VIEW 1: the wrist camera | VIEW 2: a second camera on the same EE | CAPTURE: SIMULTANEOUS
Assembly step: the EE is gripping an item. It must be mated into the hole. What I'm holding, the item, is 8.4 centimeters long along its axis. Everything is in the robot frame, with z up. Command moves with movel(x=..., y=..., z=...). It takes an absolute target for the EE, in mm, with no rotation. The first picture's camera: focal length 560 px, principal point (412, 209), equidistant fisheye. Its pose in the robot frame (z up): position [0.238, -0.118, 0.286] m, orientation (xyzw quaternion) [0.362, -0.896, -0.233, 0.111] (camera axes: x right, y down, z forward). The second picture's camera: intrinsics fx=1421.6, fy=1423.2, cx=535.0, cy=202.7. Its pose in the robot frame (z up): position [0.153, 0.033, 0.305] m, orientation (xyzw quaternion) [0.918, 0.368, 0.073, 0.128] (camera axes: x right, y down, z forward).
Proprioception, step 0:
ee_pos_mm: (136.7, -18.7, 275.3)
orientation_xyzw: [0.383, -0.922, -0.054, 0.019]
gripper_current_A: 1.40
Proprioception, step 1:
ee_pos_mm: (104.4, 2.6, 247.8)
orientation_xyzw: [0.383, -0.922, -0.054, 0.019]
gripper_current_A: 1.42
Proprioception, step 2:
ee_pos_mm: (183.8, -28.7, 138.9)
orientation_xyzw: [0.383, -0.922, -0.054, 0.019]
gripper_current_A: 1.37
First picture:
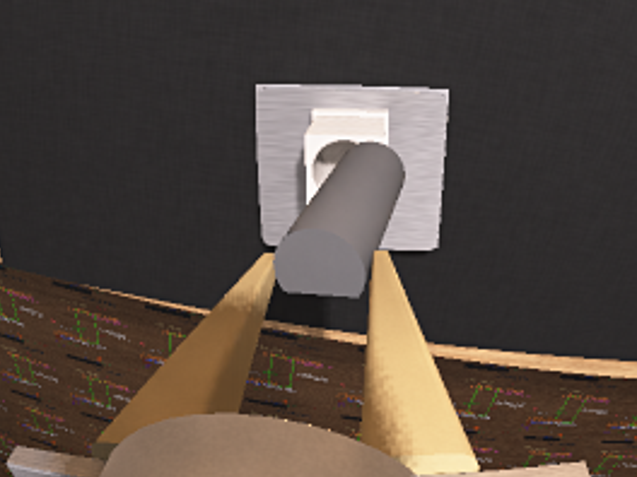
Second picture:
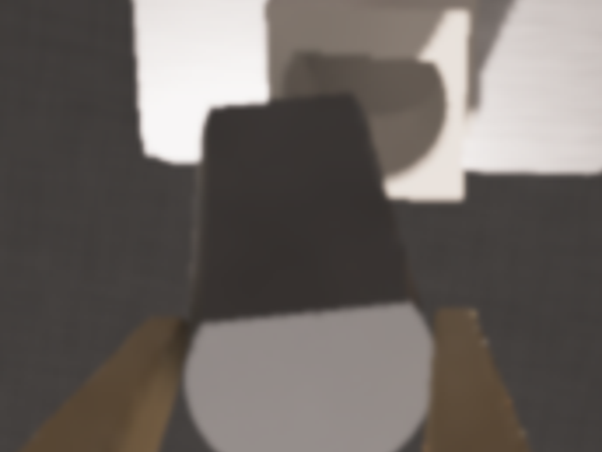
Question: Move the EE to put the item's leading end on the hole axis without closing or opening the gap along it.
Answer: movel(x=190.8, y=-17.2, z=139.4)
